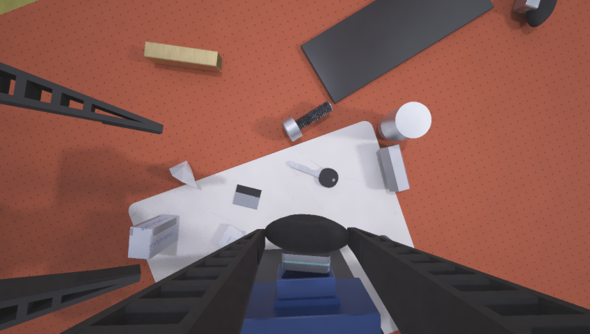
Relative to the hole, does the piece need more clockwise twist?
No.
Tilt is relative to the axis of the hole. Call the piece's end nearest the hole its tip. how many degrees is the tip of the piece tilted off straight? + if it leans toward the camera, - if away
-20°
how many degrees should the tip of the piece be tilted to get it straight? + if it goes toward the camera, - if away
+20°
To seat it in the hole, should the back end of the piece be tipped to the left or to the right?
left
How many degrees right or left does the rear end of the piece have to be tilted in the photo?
2° left.
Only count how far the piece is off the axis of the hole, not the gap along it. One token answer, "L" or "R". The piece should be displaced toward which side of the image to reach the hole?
L
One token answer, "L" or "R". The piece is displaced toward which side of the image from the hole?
R
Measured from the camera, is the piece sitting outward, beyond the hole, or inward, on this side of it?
Outward
